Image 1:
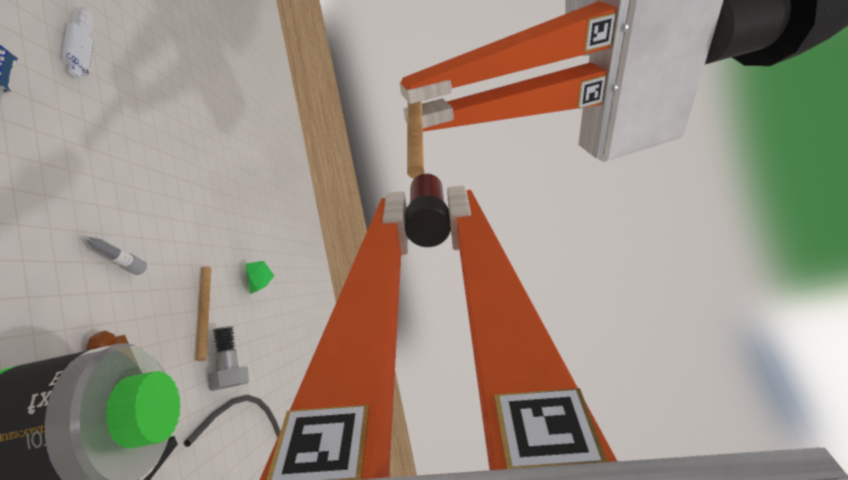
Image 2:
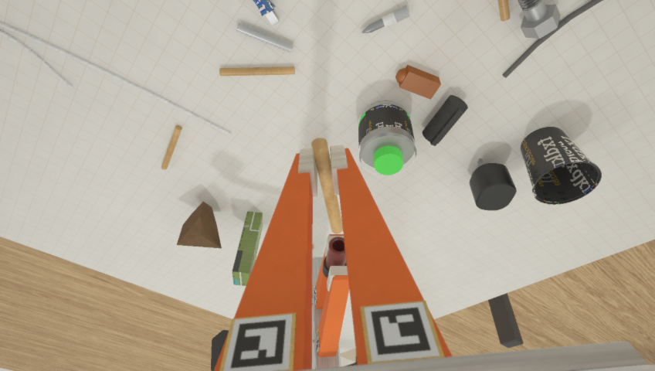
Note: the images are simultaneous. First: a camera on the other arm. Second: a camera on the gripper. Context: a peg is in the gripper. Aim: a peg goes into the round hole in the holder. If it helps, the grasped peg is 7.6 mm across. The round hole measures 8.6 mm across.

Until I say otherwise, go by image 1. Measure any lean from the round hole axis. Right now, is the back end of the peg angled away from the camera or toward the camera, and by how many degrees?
Toward the camera, 13 degrees

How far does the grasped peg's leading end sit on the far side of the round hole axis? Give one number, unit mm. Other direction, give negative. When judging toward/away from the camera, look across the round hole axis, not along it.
-1.9

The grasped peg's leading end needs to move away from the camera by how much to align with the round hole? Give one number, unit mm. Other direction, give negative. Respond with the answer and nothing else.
1.9

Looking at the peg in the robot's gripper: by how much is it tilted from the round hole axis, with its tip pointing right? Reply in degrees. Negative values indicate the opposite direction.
1

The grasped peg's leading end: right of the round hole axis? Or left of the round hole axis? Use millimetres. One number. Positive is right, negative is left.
-4.6
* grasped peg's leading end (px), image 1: [415, 171]
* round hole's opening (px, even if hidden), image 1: [426, 188]
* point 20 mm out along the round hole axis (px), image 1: [425, 169]
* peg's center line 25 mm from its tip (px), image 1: [415, 140]
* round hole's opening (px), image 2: [339, 245]
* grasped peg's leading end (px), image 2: [337, 228]
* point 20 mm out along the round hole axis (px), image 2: [343, 227]
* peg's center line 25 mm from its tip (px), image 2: [332, 205]
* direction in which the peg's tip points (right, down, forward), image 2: [0.13, 0.63, 0.77]
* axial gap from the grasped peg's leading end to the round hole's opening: 12.6 mm
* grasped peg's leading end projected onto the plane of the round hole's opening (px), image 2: [335, 239]
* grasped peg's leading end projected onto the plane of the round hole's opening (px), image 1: [415, 183]
